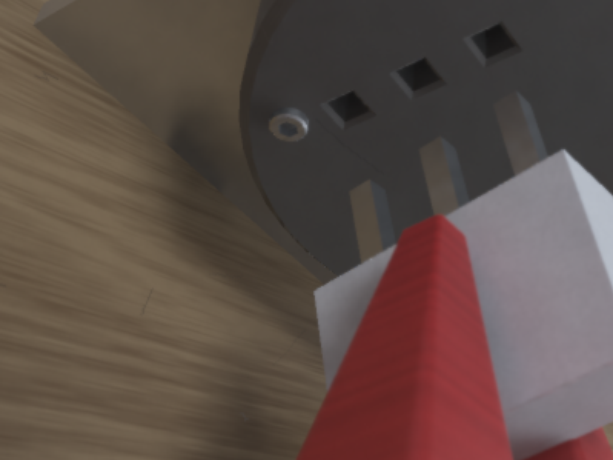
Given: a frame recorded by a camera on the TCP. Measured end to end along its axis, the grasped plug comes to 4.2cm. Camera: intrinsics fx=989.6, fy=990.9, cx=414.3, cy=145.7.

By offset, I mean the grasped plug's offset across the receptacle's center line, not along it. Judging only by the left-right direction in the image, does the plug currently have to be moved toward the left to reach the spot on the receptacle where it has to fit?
Yes

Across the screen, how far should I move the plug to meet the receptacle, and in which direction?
3 mm to the left

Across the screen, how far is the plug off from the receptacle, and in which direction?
3 mm to the right

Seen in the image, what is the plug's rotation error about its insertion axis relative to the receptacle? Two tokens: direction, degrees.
anticlockwise 4

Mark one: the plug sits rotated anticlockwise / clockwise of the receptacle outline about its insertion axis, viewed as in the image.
anticlockwise

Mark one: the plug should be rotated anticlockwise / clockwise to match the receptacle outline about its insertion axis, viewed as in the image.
clockwise

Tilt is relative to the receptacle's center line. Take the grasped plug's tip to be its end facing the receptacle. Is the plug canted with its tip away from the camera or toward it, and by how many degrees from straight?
Tip toward the camera, 4°

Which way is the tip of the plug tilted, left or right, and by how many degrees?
Left, 12 degrees

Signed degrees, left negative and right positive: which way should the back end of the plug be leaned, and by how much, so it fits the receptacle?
-12°

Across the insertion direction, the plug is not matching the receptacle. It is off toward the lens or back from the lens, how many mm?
Back from the lens, 3 mm.
